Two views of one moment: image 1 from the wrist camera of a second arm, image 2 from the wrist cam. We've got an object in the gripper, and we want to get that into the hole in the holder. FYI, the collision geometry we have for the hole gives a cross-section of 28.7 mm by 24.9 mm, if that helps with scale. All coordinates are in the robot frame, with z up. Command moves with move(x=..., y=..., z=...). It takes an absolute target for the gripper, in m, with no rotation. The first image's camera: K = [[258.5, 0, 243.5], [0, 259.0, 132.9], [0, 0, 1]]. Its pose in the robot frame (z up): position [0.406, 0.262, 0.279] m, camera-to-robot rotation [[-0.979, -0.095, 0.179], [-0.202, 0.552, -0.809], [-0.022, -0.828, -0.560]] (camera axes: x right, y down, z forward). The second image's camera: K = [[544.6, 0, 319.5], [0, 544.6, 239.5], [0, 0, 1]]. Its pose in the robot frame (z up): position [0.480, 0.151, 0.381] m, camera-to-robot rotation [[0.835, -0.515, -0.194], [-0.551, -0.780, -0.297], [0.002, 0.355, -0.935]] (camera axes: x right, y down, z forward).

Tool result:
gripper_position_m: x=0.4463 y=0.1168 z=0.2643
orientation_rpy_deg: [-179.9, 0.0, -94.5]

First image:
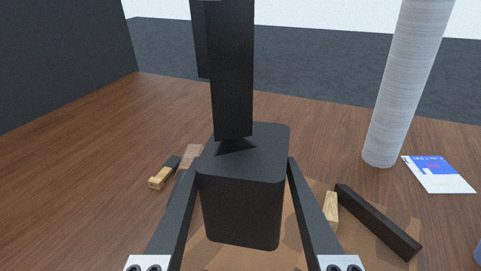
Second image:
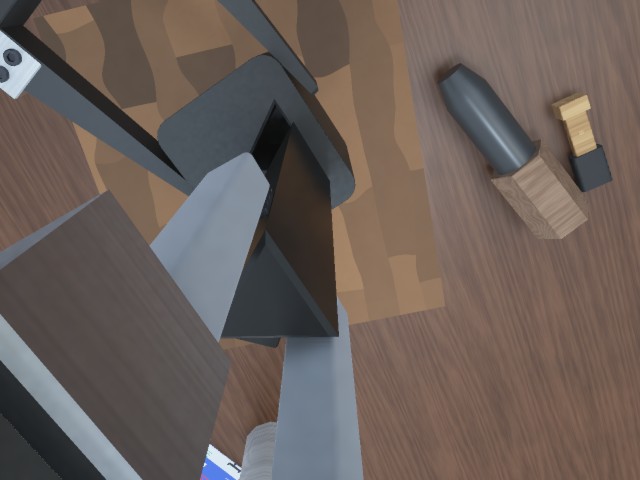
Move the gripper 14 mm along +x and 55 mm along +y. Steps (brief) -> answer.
Now at x=0.4463 y=0.1168 z=0.2643
Move by x=0.0140 y=0.0550 z=0.0000
x: 0.4463 + 0.0140 = 0.4603
y: 0.1168 + 0.0550 = 0.1718
z: 0.2643 + 0.0000 = 0.2643
Answer: move(x=0.4603, y=0.1718, z=0.2643)

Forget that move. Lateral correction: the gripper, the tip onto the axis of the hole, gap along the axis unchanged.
move(x=0.4433, y=0.1236, z=0.2643)
